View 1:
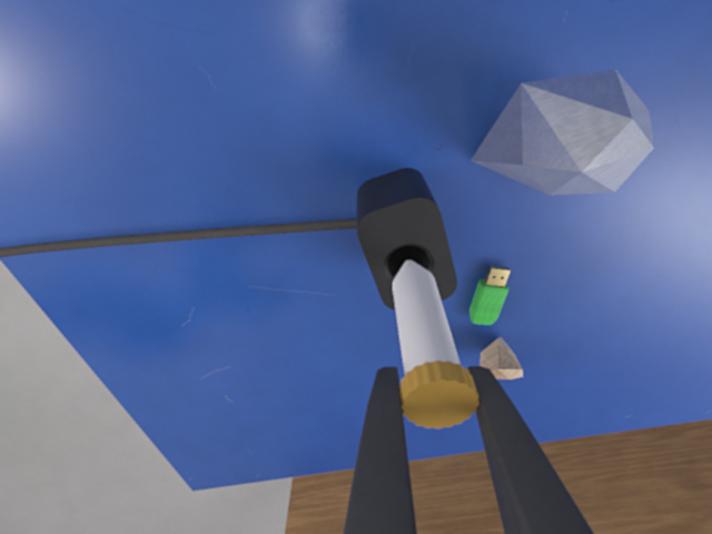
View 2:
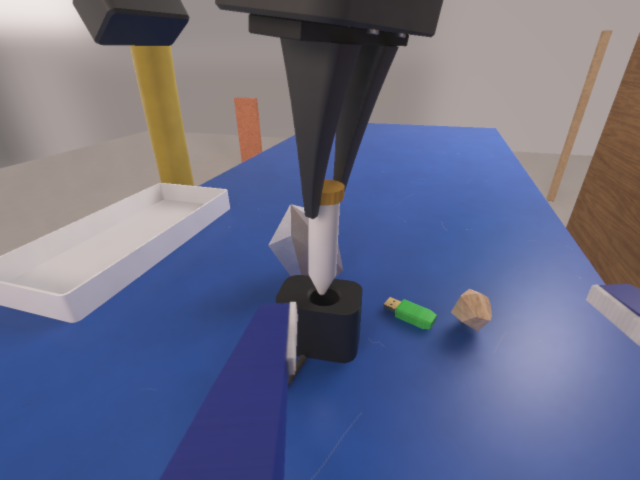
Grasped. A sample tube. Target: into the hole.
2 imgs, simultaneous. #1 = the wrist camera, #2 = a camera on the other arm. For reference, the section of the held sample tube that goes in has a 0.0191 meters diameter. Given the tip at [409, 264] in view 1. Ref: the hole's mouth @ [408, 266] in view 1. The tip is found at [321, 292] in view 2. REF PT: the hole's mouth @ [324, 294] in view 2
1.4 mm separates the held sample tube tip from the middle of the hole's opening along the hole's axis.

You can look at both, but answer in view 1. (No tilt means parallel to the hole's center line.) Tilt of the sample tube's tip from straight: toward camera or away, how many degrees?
Toward, 2.0°

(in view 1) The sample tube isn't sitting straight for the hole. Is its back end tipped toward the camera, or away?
Away
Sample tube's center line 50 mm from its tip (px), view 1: [424, 336]
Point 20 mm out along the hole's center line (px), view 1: [414, 289]
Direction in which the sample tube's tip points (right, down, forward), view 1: [0.00, -0.55, 0.83]
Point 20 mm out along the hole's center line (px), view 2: [324, 271]
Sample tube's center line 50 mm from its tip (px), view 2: [323, 231]
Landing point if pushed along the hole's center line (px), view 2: [321, 294]
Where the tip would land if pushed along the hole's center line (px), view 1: [408, 262]

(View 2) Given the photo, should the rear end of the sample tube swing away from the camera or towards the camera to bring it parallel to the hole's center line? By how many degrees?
Away, 1.1°

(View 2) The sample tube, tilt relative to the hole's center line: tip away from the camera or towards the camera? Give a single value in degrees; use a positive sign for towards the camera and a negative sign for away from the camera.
-1.1
